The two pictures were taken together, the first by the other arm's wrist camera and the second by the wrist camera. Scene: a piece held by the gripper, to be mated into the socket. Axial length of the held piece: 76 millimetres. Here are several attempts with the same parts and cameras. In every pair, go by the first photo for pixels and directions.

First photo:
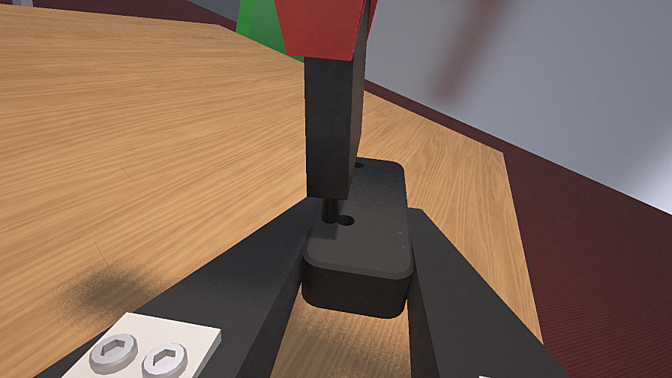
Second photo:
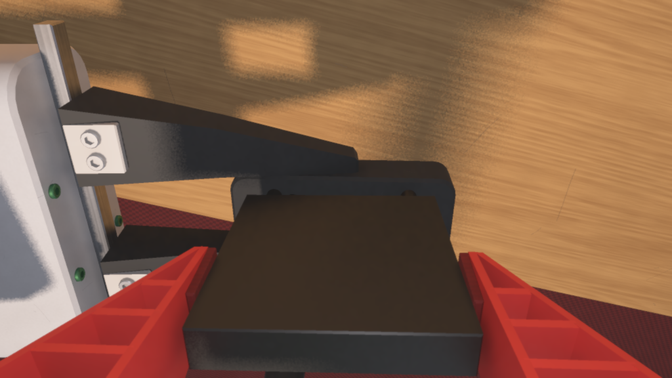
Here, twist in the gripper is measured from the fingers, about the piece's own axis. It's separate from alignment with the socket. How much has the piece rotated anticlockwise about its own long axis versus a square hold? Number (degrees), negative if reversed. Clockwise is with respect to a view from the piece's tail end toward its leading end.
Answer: 0
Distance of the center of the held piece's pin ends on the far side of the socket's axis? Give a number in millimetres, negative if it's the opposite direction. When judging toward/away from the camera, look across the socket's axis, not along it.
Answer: -5.7
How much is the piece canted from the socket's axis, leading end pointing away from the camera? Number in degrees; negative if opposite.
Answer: -1
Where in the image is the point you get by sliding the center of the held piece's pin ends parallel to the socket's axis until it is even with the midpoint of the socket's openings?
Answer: (338, 193)

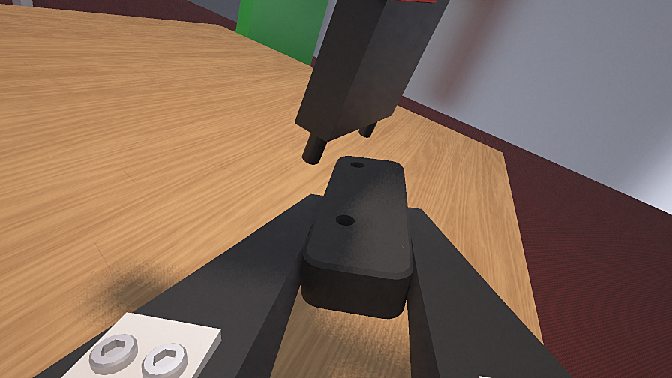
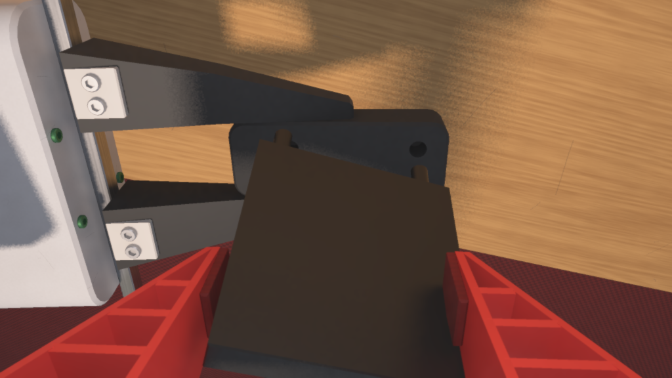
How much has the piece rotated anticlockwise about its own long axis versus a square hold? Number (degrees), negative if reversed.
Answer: -18
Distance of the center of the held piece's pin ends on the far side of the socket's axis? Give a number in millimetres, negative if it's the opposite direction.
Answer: +0.5
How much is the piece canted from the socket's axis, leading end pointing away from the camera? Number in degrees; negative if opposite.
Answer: +2
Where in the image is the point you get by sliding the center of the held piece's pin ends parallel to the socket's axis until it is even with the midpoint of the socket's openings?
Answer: (337, 186)

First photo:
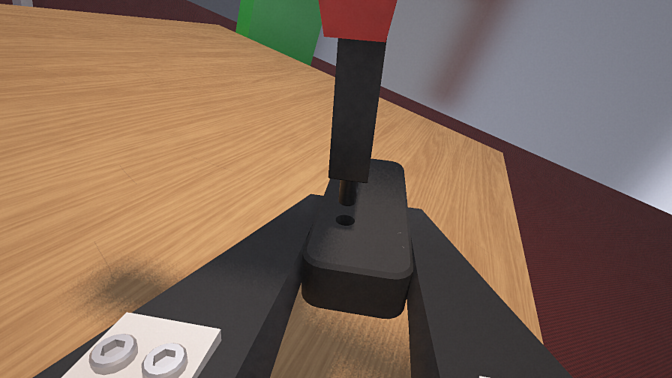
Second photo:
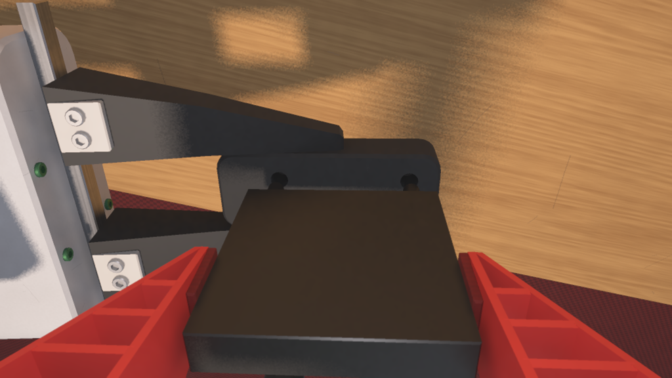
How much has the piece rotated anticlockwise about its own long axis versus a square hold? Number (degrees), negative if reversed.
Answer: 0
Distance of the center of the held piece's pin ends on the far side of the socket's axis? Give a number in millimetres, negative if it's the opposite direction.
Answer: 0.0
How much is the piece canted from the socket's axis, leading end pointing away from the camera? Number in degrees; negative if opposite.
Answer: 0
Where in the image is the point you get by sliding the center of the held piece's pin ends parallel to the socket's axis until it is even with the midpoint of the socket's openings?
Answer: (352, 188)

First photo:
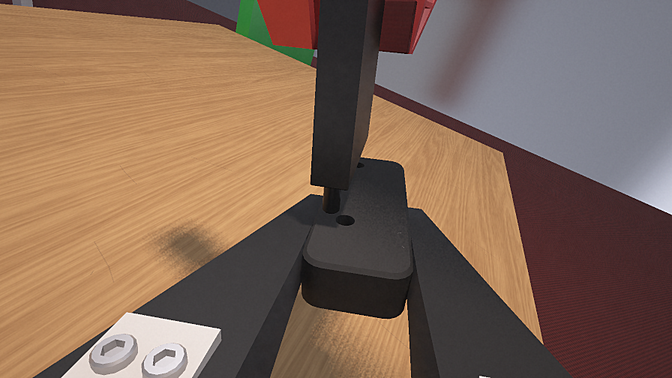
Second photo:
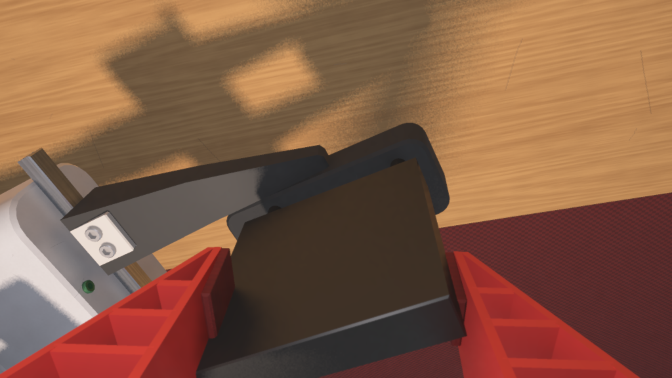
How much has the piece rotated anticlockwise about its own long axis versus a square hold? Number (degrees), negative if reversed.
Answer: +24
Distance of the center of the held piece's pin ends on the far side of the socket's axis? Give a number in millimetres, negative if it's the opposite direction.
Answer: +0.3
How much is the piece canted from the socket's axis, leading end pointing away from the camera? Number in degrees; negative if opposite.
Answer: -3
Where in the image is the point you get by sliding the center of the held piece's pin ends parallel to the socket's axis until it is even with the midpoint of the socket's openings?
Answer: (342, 186)

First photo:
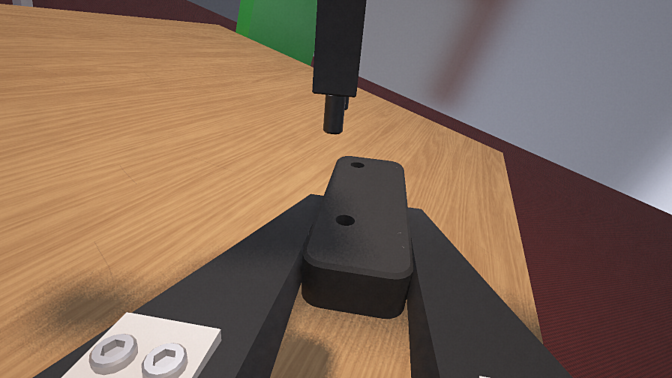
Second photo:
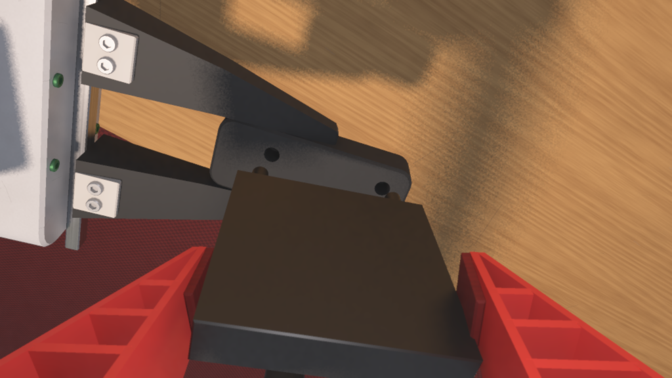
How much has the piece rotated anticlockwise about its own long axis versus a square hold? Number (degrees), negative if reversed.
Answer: -14
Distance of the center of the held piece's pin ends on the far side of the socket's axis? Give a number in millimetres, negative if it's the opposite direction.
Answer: +0.1
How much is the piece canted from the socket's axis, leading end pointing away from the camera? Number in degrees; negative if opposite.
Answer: -6
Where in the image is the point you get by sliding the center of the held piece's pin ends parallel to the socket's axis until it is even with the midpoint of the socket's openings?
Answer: (332, 186)

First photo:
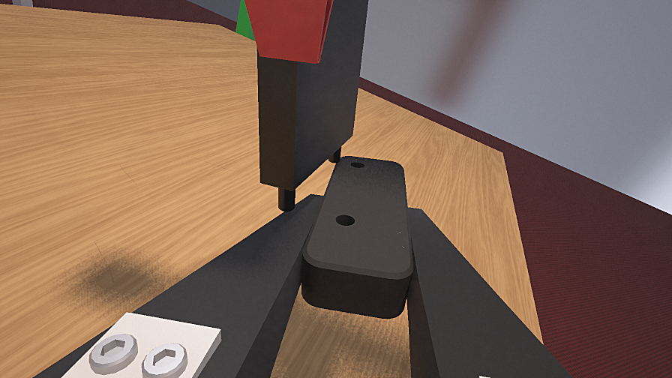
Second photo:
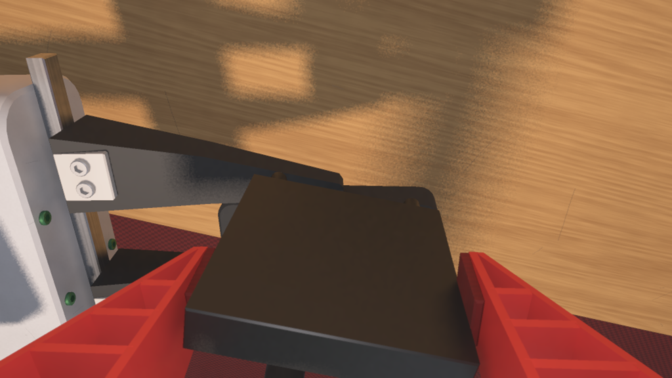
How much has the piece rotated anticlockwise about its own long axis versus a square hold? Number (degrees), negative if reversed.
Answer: -11
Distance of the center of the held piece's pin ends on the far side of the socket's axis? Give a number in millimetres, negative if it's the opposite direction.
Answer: +2.7
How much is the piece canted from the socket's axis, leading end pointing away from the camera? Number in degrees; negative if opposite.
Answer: 0
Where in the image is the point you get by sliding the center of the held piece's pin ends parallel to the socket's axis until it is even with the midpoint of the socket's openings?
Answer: (313, 182)
